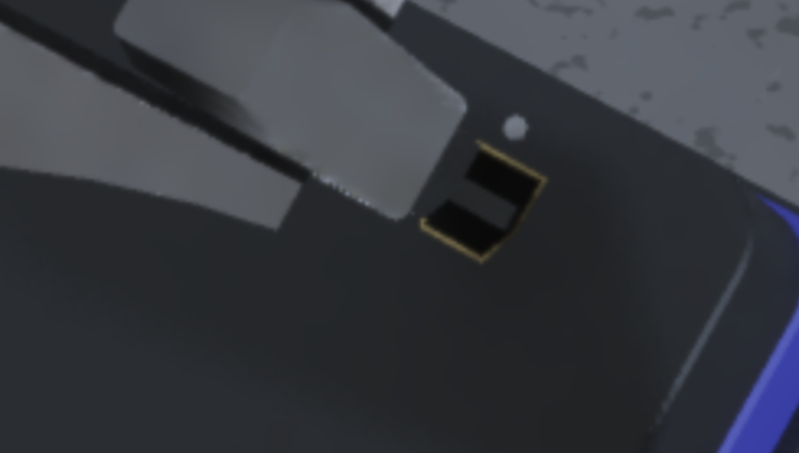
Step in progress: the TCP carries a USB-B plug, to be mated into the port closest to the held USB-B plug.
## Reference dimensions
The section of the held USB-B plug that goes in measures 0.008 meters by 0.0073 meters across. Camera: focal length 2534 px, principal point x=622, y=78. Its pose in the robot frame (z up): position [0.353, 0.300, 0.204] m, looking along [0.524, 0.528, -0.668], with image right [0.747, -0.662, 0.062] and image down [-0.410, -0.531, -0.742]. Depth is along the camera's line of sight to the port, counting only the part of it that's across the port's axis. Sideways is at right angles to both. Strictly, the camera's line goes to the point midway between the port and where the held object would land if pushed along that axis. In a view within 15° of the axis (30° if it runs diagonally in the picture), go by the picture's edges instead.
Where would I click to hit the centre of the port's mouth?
x=476, y=199
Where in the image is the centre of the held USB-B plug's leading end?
x=419, y=164
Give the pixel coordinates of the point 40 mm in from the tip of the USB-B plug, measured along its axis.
x=210, y=14
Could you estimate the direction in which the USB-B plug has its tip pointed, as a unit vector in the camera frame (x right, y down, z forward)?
[0.27, 0.28, 0.92]
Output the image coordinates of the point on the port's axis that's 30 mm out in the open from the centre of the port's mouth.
x=327, y=110
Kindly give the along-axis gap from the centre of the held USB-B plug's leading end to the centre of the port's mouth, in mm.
10.6 mm
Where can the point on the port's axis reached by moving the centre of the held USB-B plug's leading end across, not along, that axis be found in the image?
x=428, y=170
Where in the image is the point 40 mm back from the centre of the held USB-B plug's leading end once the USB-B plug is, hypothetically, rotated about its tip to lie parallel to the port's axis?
x=186, y=25
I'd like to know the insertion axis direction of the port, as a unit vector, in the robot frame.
[0.60, 0.14, -0.78]
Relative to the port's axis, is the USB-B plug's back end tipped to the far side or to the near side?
near side
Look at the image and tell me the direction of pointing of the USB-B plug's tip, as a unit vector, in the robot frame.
[0.57, 0.16, -0.80]
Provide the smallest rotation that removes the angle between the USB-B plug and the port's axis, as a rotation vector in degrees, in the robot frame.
[-1, -2, -1]
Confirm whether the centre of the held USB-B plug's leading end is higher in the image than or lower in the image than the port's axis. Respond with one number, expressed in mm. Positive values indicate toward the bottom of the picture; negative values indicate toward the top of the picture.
-0.1
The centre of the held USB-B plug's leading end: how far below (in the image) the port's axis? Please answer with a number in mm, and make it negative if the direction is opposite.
-0.1
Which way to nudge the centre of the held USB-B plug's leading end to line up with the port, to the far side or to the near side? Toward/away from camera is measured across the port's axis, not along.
near side
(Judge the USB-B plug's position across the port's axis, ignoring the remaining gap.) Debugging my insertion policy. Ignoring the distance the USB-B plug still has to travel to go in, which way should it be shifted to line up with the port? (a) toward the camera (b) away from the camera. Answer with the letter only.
a
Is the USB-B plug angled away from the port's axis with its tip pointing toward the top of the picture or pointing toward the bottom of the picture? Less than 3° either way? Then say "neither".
neither
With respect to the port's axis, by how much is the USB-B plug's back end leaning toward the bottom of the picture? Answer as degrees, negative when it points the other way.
-2
